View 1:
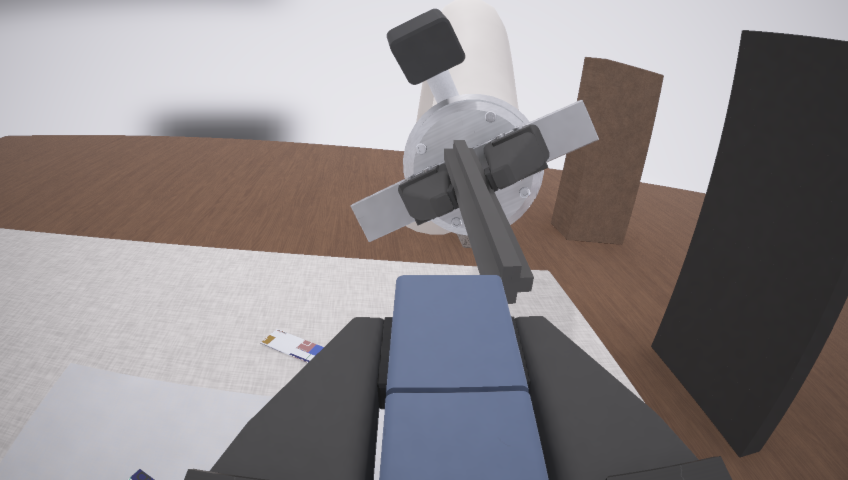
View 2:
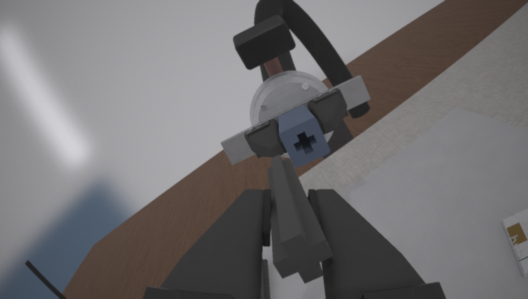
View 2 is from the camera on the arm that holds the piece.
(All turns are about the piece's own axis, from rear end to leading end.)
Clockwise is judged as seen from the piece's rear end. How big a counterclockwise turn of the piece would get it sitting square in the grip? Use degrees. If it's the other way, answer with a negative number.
-27
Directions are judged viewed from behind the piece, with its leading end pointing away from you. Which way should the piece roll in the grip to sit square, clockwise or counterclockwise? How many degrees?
clockwise, 27°
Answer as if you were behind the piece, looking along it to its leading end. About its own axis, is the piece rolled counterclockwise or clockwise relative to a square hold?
counterclockwise
